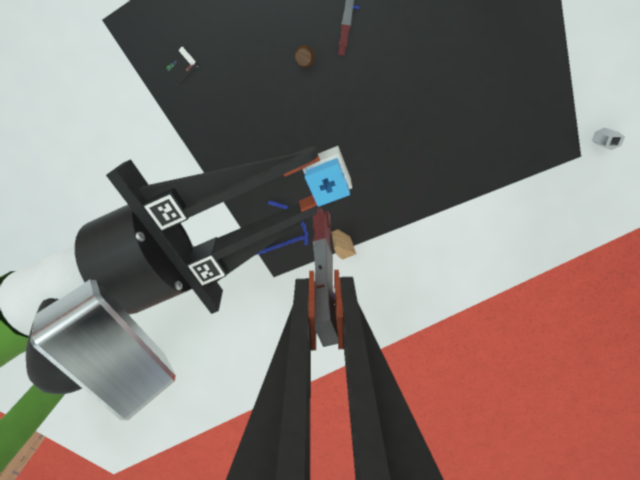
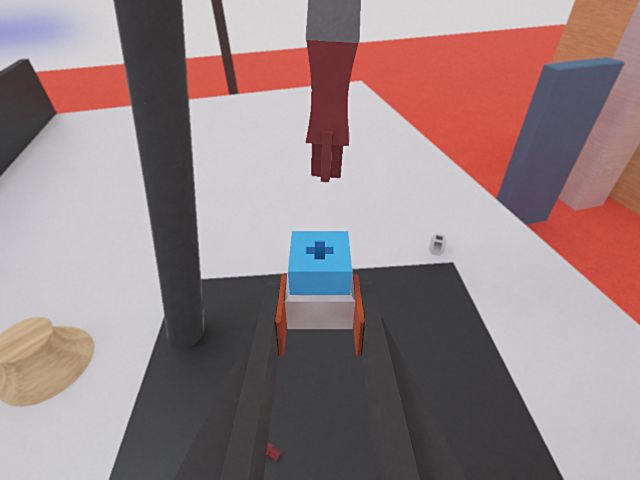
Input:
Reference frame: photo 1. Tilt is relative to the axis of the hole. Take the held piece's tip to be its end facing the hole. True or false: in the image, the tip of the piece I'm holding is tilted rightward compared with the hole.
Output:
False
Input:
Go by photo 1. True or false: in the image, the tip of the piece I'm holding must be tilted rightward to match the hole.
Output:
True
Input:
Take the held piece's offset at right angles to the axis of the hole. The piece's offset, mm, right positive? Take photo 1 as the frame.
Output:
-3 mm
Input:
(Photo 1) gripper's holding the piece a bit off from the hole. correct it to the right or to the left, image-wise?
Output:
to the right
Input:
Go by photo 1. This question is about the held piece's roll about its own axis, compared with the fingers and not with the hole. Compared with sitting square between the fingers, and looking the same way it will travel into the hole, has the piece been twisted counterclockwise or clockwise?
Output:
counterclockwise
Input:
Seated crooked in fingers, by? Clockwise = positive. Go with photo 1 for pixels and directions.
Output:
-15°
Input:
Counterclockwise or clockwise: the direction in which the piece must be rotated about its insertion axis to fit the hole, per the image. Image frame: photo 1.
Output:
counterclockwise
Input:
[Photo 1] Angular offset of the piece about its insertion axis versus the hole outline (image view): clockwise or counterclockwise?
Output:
clockwise
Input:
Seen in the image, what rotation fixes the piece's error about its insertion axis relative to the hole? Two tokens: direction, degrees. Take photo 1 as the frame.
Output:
anticlockwise 5
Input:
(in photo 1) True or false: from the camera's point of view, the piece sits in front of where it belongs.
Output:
False
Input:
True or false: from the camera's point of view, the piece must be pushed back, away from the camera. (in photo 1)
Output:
False
